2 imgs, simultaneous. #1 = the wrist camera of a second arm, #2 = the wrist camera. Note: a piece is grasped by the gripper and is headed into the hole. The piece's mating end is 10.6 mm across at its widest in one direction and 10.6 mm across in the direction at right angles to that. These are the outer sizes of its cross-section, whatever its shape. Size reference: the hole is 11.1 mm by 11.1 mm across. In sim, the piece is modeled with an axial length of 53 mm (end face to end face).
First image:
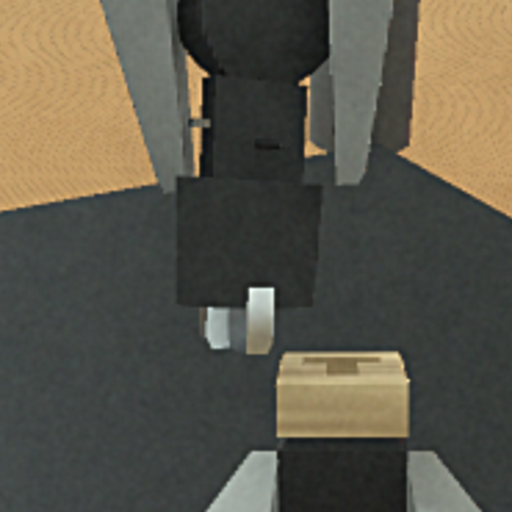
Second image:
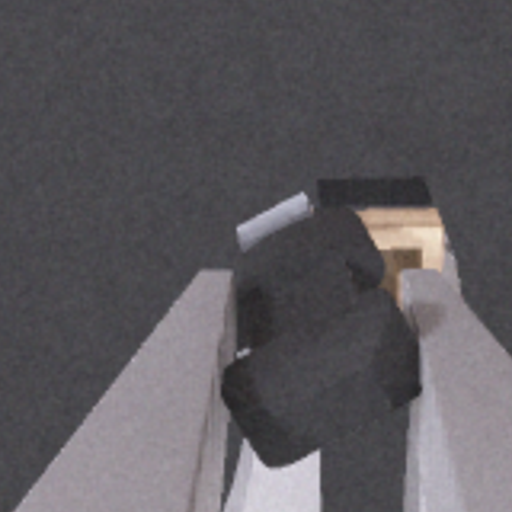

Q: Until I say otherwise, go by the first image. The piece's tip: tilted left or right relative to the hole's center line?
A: left

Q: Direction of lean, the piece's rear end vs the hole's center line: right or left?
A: right

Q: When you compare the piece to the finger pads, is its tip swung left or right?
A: left

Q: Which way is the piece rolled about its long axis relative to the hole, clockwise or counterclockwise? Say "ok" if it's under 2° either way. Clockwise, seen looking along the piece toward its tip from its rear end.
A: counterclockwise

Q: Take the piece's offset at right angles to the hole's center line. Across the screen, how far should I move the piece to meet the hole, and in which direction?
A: 13.7 mm to the right

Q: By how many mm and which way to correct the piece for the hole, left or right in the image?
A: 13.7 mm right

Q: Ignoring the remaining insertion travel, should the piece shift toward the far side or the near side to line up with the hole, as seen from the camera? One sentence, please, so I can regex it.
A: It should shift toward the near side.

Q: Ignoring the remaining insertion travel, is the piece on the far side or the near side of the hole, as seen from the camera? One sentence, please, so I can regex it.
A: It is on the far side.

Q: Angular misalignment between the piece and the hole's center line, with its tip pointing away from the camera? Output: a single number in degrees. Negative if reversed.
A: -3

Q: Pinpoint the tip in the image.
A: [244, 349]

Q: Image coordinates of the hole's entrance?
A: [341, 366]

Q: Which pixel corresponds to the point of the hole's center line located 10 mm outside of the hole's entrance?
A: [341, 294]

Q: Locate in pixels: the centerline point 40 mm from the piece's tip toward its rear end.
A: [256, 62]

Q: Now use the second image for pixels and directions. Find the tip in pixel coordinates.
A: [286, 236]

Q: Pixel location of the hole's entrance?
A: [383, 283]

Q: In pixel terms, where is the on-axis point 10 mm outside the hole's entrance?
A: [391, 314]

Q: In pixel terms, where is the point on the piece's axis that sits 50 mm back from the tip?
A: [330, 398]

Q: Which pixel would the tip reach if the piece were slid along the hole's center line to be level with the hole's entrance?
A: [286, 235]

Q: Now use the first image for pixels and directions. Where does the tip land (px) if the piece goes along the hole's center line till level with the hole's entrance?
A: [245, 353]
